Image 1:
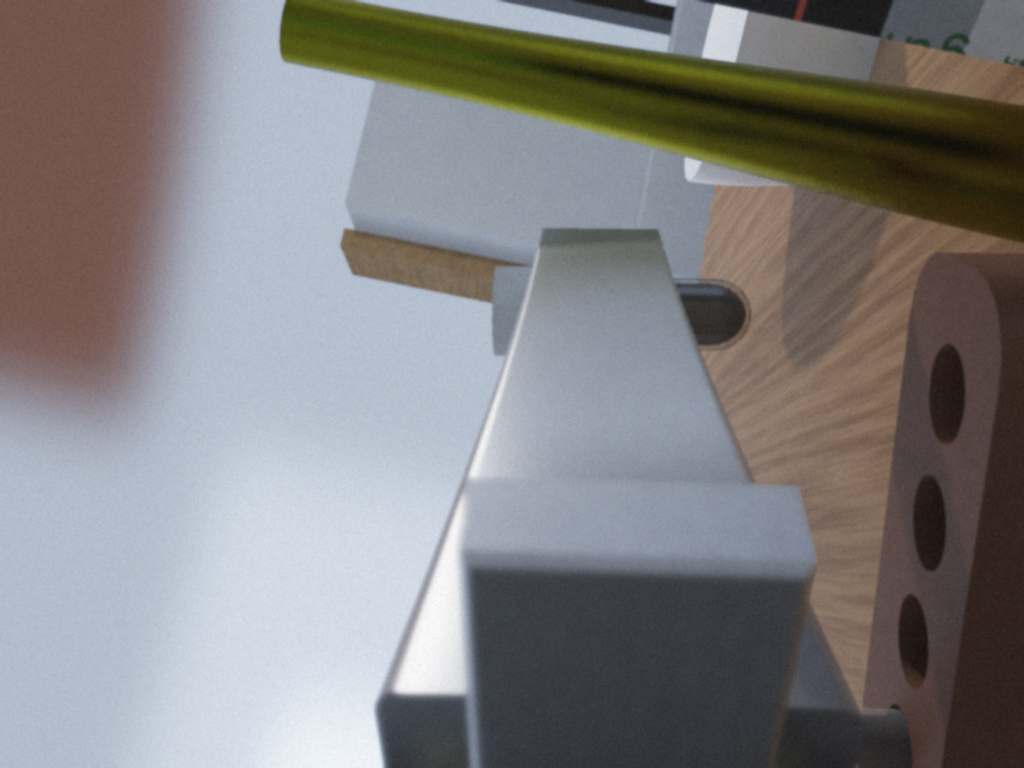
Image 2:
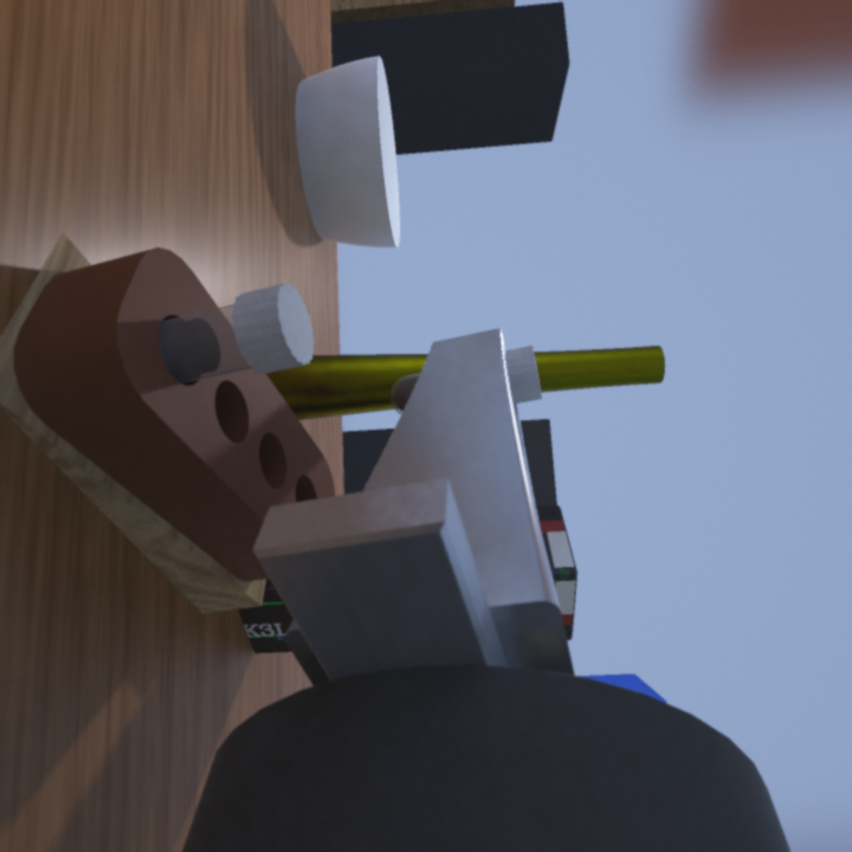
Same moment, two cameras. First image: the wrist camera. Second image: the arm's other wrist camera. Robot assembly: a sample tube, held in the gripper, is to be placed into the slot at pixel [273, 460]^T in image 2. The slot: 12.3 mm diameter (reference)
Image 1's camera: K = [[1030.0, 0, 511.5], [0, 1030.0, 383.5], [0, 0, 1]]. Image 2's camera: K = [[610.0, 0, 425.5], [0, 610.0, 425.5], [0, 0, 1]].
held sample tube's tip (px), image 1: [750, 315]
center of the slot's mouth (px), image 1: [928, 522]
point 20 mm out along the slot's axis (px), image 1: [768, 518]
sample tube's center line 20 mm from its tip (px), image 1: [614, 313]
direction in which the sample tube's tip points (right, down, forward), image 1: [1.00, 0.02, -0.06]
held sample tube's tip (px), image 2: [391, 400]
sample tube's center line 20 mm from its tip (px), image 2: [466, 385]
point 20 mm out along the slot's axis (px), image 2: [361, 444]
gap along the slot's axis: 19.5 mm
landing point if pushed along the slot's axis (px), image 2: [322, 413]
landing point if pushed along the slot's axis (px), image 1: [884, 317]

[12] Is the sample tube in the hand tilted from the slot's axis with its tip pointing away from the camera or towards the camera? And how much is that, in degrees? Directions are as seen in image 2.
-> 0°

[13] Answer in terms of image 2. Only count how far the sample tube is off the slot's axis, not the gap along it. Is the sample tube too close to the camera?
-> No.

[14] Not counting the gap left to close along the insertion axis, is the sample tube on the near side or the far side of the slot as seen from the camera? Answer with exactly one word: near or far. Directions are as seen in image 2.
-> far

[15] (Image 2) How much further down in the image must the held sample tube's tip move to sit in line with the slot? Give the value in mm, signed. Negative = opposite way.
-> 8.8

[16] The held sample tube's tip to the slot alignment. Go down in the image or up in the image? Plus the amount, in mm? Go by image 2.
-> 8.8 mm down

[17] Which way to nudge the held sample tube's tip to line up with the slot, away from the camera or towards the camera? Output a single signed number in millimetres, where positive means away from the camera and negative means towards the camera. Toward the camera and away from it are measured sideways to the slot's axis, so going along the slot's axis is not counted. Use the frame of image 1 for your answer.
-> -20.4

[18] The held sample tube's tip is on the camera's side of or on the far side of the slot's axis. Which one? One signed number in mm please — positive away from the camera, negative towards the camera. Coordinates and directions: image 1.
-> 20.4

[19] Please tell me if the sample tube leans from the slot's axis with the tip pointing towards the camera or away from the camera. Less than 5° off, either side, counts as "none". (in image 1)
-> none
